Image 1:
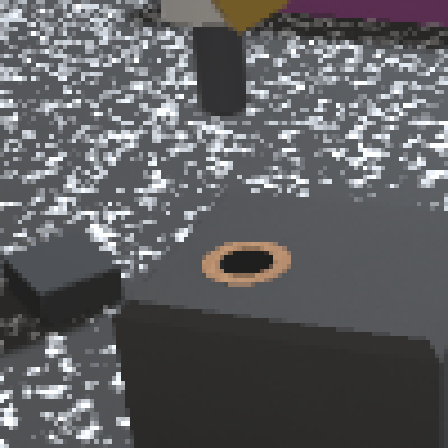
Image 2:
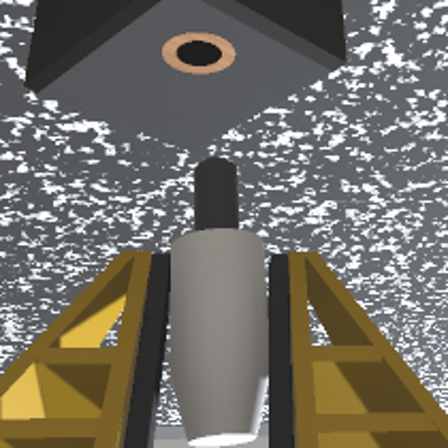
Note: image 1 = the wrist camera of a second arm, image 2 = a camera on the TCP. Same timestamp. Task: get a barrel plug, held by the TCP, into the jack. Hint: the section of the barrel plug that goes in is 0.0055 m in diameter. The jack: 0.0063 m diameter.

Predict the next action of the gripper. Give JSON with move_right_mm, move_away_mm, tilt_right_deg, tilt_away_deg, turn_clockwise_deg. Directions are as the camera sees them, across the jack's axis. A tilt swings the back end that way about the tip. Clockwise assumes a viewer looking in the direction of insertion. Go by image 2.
{"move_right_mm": -2.5, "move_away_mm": 0.1, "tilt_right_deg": -2, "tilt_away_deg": 0, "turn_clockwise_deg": 0}
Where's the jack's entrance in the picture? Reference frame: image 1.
(246, 262)
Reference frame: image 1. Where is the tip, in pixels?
(225, 111)
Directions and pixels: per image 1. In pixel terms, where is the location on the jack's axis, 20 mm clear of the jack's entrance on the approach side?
(231, 91)
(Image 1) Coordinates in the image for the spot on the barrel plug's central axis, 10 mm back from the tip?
(216, 20)
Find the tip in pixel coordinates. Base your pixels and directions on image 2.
(215, 164)
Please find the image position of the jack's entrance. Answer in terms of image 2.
(198, 53)
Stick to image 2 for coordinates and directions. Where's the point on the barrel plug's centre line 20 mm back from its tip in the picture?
(219, 321)
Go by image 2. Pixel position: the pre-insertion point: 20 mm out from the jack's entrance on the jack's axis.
(194, 186)
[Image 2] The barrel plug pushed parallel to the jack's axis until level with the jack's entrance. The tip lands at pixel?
(217, 53)
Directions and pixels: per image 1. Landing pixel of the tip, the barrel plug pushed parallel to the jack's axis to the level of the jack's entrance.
(238, 252)
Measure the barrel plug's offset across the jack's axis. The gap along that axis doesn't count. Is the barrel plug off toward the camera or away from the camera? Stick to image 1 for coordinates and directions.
away from the camera
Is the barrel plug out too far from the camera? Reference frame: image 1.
Yes
